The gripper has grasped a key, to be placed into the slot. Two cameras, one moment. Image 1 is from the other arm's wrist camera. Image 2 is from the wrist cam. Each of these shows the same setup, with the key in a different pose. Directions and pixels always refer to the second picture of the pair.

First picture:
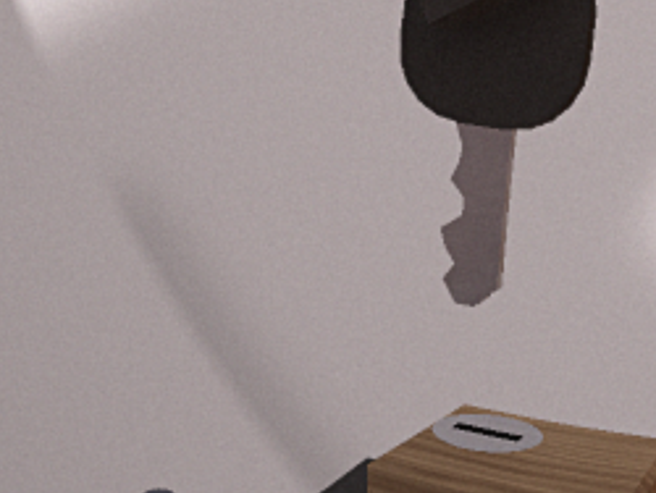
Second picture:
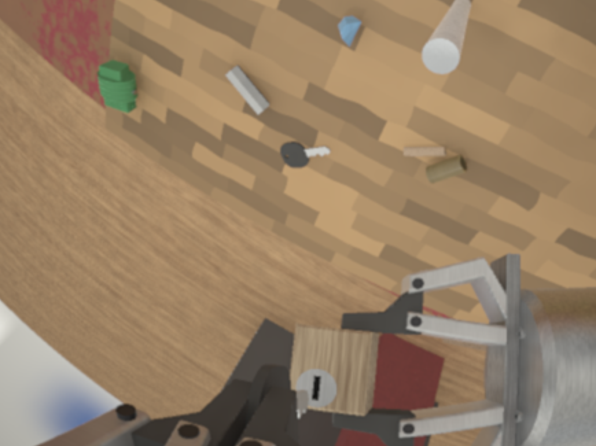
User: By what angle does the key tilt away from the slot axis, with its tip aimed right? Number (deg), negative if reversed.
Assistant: 1

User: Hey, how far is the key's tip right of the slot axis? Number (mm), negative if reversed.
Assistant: 0.4

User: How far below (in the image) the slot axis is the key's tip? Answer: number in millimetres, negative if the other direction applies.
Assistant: 3.3

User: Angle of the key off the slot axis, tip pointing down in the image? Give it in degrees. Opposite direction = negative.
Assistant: 1

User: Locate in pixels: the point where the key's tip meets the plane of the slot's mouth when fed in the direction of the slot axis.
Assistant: (317, 396)

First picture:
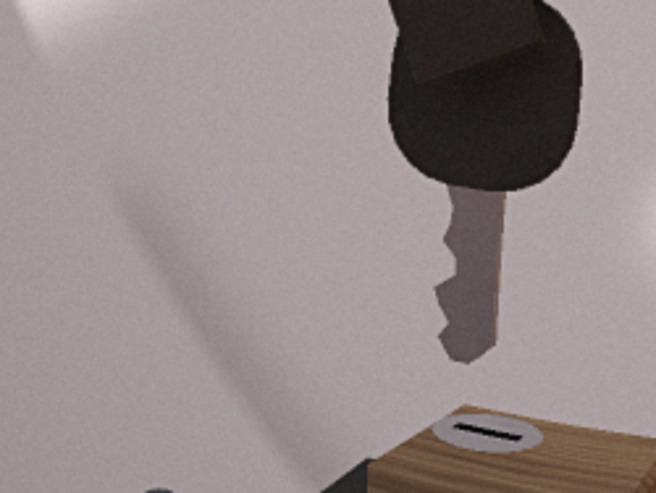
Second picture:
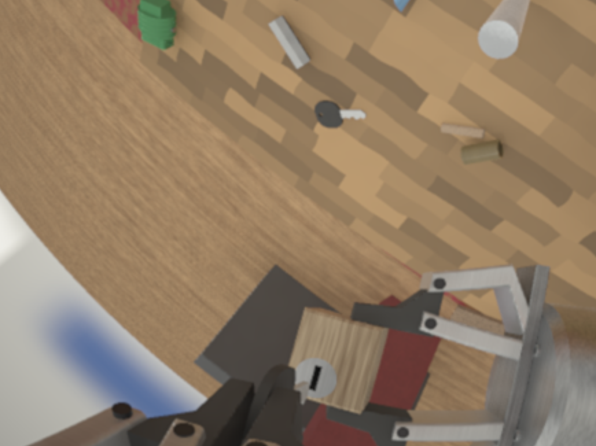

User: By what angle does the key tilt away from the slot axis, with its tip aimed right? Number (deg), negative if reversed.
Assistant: 0

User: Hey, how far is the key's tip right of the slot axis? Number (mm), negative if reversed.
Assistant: -1.1

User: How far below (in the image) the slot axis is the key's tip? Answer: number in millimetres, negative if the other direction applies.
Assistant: 3.8

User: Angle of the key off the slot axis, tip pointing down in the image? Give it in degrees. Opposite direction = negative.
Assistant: 1

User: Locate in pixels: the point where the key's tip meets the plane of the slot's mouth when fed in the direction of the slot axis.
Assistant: (312, 388)

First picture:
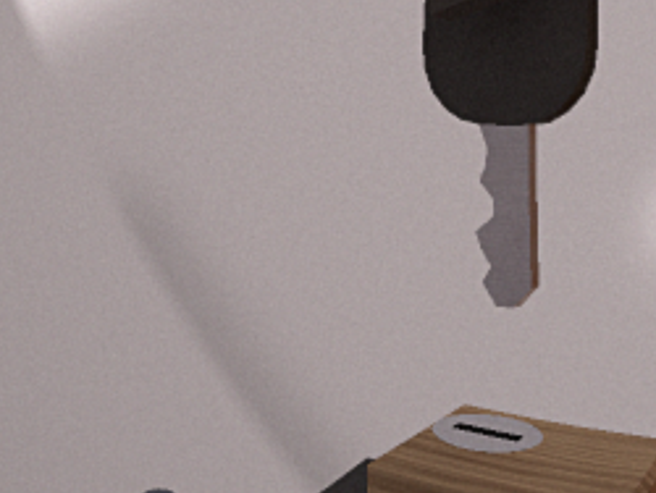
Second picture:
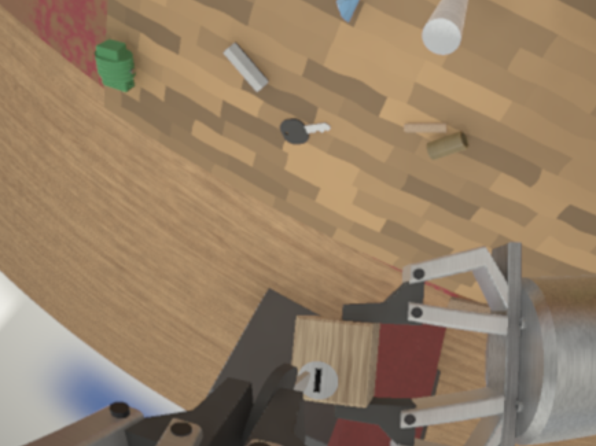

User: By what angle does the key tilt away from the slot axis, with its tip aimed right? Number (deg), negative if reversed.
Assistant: 0

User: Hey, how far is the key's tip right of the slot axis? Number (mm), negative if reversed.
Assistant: 0.1

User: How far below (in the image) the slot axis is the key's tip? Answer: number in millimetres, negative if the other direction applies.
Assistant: -2.3

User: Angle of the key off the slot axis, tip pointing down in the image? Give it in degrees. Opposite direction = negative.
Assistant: -5

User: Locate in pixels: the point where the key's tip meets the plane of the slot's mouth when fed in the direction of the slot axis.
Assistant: (318, 374)

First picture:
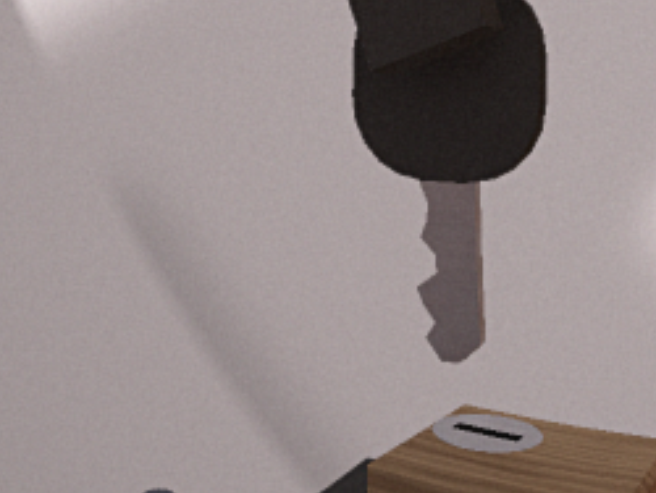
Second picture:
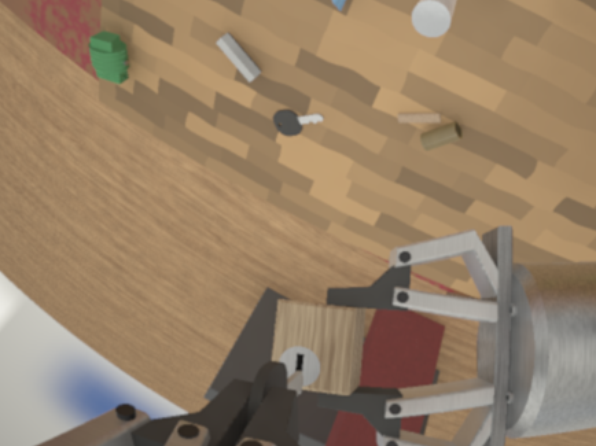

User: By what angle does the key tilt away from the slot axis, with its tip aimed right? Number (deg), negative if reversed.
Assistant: -2

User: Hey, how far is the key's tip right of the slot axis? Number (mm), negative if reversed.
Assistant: 3.2

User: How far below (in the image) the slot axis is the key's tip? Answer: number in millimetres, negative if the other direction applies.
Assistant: 3.9

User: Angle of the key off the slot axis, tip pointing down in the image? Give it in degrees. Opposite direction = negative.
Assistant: -5

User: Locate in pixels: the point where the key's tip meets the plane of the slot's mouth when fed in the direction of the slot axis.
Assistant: (308, 377)
